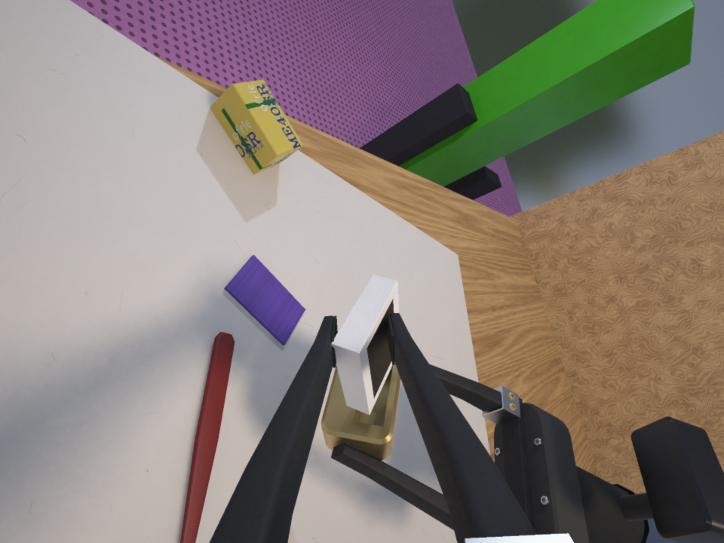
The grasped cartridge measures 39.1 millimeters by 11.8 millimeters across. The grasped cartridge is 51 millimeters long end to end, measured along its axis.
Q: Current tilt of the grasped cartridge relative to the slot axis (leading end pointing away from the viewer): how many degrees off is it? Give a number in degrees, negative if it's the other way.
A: -1
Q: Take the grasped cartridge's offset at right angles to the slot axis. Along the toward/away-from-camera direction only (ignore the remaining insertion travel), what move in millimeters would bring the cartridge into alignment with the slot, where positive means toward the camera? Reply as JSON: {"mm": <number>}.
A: {"mm": -2.2}
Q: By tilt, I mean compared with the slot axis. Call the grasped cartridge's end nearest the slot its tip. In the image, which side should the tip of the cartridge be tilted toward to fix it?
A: Left
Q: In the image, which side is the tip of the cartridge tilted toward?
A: Right
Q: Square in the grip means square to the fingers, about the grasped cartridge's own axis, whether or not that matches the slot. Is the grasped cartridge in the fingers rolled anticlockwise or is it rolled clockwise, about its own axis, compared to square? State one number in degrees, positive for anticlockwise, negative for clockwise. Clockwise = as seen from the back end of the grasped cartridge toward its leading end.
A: -27
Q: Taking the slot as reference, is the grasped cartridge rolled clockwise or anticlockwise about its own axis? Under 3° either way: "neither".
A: Clockwise
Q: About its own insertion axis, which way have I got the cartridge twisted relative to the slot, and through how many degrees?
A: Clockwise, through 14 degrees.
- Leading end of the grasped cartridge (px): (374, 375)
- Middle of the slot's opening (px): (375, 384)
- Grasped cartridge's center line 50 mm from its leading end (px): (366, 312)
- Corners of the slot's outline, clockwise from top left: (368, 348), (395, 352), (383, 426), (352, 421)
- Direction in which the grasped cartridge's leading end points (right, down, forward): [0.09, 0.70, 0.70]
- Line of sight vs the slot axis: 28°
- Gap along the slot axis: 13.2 mm
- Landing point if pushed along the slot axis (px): (374, 388)
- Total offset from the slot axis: 2.2 mm
